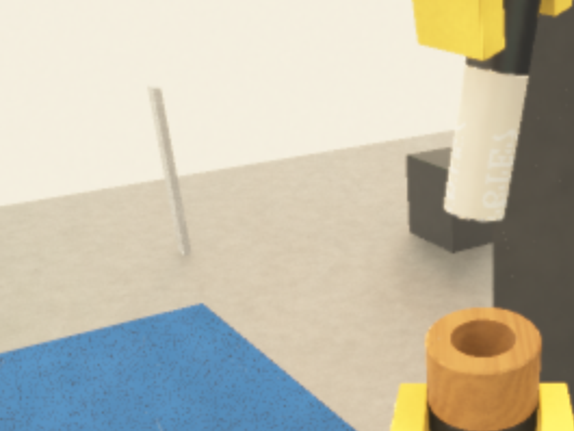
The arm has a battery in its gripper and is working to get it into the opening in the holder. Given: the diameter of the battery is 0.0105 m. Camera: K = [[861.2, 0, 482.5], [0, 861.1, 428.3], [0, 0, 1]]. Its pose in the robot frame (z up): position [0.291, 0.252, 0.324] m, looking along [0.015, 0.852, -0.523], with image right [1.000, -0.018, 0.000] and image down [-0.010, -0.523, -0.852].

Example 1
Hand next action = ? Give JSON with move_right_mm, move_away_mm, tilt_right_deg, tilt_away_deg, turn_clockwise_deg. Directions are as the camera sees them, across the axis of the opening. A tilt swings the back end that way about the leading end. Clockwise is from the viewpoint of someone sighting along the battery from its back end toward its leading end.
{"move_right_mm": 1.7, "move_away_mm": -1.2, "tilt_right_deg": -9, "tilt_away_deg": -14, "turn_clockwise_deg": 0}

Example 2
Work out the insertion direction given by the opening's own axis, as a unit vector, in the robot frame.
[0.00, 0.16, -0.99]

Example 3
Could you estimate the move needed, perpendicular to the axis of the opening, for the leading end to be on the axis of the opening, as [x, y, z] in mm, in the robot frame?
[1.7, -1.2, -0.2]

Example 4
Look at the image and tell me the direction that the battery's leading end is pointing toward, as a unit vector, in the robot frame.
[-0.16, -0.07, -0.98]

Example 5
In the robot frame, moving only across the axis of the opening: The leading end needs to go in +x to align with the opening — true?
yes

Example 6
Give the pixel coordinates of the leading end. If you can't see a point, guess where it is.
(473, 214)

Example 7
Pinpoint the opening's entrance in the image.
(483, 337)

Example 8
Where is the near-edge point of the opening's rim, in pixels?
(483, 357)

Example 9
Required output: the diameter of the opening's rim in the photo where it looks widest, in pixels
66 px

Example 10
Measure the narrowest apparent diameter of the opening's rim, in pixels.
38 px

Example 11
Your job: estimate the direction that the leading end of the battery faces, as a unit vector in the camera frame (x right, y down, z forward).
[-0.16, 0.88, 0.45]

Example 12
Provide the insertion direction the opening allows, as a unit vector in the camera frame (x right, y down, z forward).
[0.00, 0.76, 0.65]

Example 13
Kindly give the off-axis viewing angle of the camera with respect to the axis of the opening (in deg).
55°

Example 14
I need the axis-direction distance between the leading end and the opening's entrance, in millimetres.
25.3 mm

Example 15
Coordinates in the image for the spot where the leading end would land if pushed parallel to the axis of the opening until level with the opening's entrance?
(474, 334)
